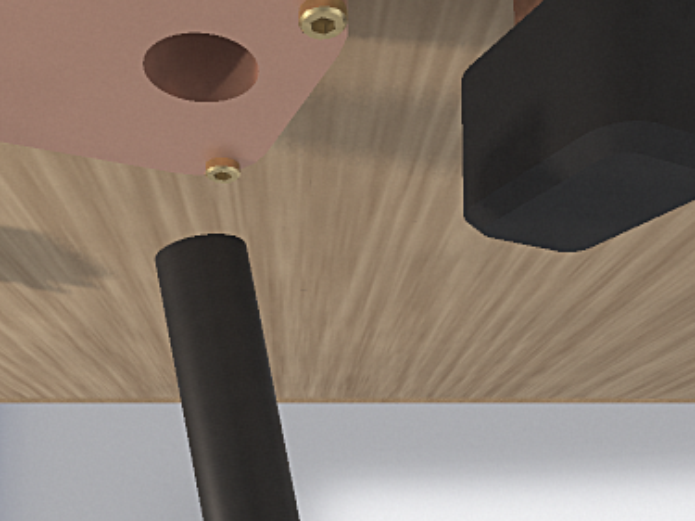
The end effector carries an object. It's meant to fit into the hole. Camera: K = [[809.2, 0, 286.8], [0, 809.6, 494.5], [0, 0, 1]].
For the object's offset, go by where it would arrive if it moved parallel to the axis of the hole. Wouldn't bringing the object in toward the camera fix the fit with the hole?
Yes

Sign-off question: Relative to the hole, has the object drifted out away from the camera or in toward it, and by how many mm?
Out away from the camera, 1.7 mm

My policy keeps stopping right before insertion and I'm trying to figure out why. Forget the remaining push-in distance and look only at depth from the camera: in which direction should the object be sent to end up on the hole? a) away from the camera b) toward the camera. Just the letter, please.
b

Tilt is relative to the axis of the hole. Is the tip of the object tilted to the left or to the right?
The tip is tilted to the left.

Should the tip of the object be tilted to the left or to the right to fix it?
The tip should be tilted to the right.
